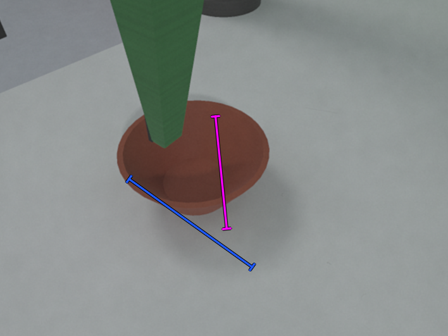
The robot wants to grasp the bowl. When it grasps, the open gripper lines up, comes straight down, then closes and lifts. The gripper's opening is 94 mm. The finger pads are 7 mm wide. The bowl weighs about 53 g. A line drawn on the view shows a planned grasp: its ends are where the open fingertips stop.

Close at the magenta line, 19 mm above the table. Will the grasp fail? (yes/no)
no
